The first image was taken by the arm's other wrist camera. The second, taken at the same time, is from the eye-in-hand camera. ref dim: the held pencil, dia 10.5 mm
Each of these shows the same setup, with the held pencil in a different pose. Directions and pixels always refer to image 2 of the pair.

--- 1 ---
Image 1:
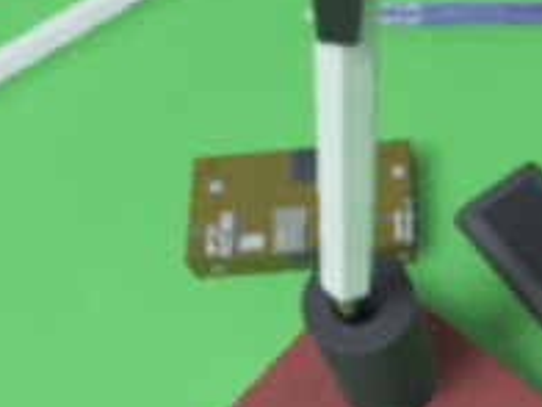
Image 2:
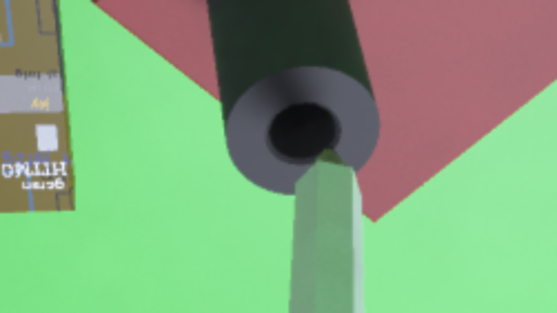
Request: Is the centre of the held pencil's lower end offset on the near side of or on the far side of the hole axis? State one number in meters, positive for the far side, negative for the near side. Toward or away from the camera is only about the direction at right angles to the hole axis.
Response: 0.0028
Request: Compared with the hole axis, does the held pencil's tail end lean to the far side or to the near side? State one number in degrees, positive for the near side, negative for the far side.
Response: 12
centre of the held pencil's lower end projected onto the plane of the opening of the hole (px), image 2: x=328, y=142

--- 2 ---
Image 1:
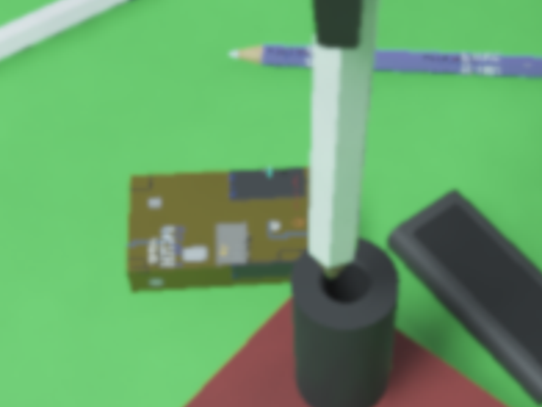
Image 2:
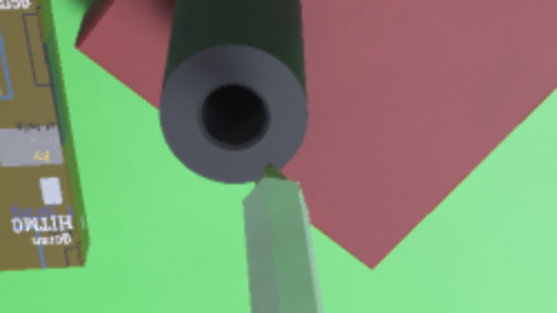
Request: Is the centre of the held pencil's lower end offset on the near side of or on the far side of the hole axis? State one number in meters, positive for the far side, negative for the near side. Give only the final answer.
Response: 0.0032
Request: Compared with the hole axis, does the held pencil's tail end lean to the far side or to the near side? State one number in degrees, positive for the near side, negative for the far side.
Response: 1
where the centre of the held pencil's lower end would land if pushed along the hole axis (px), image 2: x=270, y=135
